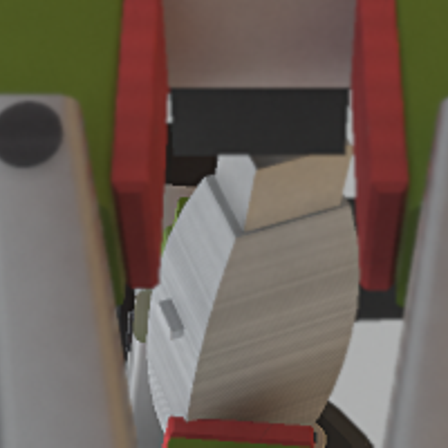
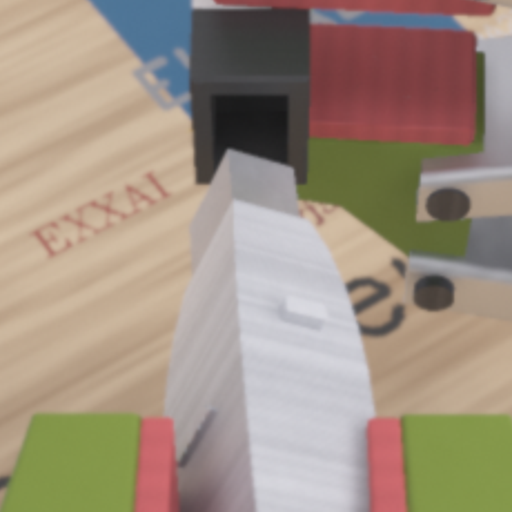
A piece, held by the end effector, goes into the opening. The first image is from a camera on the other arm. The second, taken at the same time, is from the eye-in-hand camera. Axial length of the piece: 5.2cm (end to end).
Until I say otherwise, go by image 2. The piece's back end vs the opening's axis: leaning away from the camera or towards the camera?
Towards

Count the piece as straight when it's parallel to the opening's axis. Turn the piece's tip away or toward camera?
toward

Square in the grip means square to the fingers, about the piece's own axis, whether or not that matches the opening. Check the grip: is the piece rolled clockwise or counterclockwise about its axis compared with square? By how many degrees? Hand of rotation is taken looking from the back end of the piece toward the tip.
Clockwise, 24°

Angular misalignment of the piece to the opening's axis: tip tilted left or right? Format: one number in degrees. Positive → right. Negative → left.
-4

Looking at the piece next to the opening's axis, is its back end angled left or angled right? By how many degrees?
Right, 4°

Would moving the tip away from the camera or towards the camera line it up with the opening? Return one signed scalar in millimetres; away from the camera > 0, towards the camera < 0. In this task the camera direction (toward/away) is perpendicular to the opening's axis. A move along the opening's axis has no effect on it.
-2.6

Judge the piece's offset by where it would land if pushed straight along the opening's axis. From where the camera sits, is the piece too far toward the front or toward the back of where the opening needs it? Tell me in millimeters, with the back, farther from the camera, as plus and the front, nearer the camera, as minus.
+2.6 mm

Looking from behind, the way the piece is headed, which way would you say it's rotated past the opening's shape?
Clockwise.

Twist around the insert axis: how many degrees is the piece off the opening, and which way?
24°, clockwise

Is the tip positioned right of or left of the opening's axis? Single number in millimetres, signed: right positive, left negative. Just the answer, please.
-0.8

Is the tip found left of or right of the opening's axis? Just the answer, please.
Left
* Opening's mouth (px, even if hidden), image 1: (259, 105)
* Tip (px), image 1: (289, 131)
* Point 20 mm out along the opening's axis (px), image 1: (259, 237)
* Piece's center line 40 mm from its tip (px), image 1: (236, 385)
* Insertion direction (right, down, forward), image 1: [-0.02, -0.71, -0.70]
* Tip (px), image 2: (240, 194)
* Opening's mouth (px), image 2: (250, 135)
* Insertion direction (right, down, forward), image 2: [0.03, -0.85, 0.53]
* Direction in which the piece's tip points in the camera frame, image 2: [-0.04, -0.78, 0.63]
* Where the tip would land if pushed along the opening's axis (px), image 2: (240, 155)
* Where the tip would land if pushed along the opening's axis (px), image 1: (290, 96)

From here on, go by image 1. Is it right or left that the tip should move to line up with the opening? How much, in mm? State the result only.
Left, 2.6 mm

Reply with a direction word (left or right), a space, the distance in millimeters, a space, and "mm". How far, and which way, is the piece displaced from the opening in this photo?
right 2.6 mm
